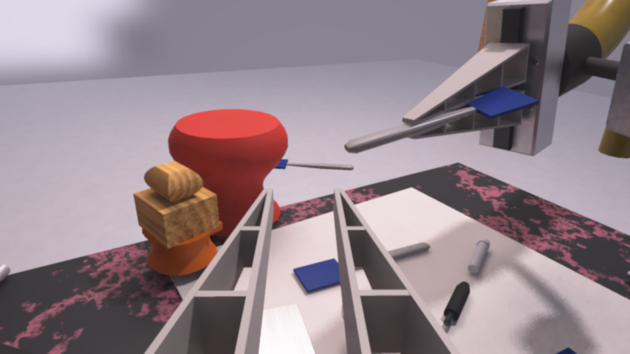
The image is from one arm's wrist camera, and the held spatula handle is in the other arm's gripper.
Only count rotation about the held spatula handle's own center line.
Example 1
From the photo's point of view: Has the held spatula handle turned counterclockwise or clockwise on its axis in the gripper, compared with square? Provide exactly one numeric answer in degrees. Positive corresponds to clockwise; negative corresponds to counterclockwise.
+8
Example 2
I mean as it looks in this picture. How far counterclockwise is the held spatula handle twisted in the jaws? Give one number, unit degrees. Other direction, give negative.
-8
